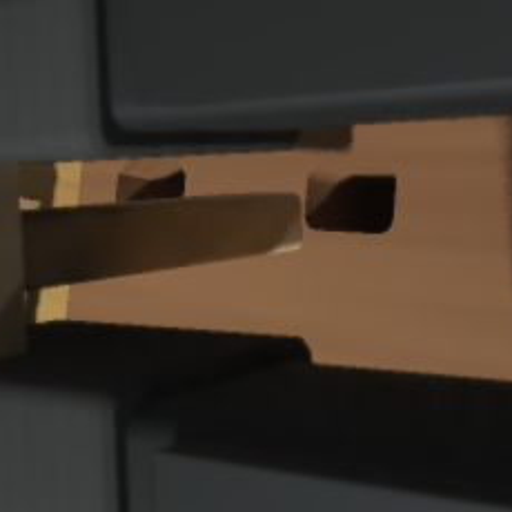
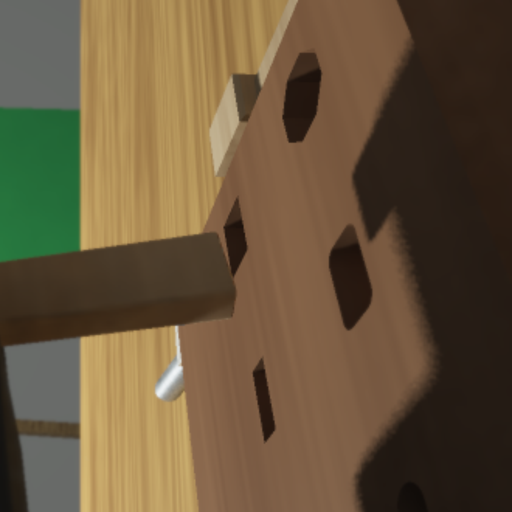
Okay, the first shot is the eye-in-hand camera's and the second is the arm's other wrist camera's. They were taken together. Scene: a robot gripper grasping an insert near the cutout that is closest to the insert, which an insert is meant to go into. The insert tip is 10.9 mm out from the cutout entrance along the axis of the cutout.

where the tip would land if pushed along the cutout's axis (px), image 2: x=331, y=279
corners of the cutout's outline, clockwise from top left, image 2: x=351, y=217, x=375, y=299, x=346, y=336, x=326, y=257
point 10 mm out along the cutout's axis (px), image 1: x=288, y=186
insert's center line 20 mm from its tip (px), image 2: x=35, y=299
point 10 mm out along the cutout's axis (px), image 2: x=245, y=271
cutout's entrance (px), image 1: x=348, y=199
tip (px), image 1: x=260, y=220
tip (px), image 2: x=224, y=274
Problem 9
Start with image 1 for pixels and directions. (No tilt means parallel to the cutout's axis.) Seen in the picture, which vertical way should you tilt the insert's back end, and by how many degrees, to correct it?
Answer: Up, 8°
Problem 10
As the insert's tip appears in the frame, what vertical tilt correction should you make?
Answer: Tip tilted down
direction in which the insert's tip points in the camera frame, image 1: [0.69, -0.02, 0.73]
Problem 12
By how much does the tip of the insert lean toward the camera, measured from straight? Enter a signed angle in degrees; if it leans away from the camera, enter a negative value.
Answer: -8°
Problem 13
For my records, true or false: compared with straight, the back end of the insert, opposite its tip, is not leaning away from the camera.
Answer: True
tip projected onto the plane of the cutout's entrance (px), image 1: x=327, y=232
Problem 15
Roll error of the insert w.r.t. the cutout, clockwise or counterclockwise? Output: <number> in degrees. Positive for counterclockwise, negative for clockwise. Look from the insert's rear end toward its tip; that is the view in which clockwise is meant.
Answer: +3
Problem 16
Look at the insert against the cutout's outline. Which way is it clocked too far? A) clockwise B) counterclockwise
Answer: B
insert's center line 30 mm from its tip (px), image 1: x=50, y=245
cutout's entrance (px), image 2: x=349, y=276
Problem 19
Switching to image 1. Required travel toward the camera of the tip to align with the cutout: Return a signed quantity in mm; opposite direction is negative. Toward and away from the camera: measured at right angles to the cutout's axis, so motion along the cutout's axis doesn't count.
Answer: +1.7
